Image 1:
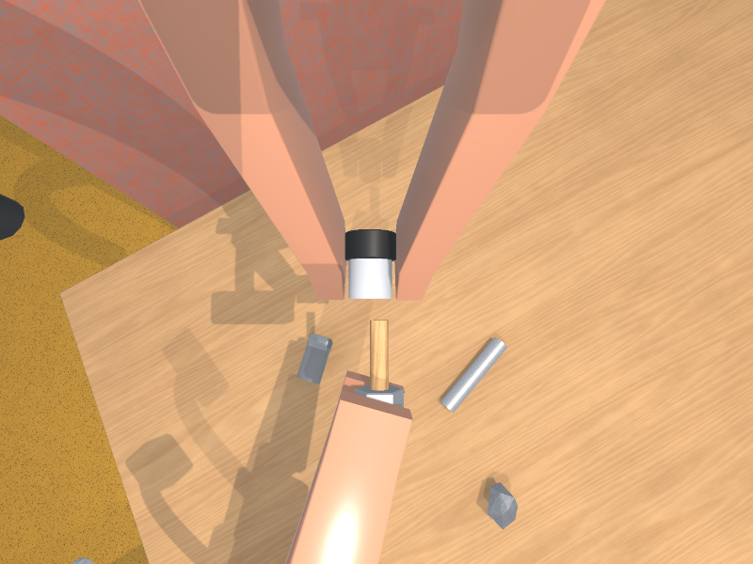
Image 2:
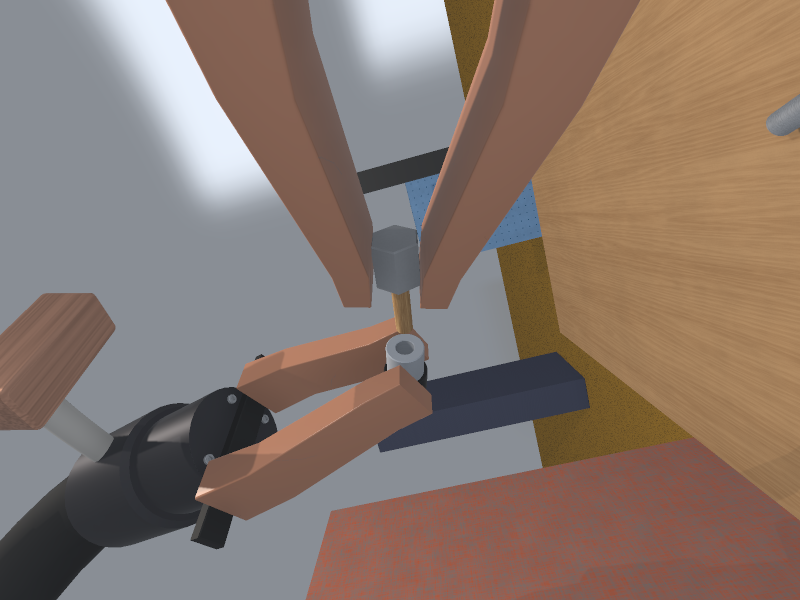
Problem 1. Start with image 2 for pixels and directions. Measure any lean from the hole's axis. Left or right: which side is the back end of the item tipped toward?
Left
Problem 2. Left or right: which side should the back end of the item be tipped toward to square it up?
Right
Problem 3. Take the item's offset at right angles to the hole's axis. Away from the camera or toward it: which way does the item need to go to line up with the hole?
toward
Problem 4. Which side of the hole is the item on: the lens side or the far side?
the far side
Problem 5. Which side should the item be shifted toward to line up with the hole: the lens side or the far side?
the lens side
